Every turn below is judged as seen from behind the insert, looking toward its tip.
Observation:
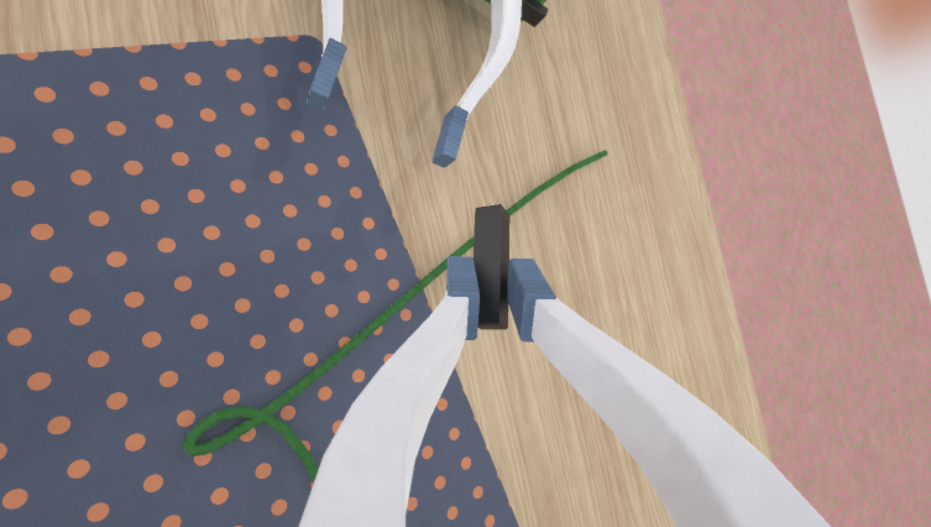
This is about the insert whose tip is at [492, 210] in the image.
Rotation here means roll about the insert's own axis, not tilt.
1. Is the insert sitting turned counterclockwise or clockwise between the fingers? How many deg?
counterclockwise, 26 degrees

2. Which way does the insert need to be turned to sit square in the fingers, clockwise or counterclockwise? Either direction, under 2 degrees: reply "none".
clockwise
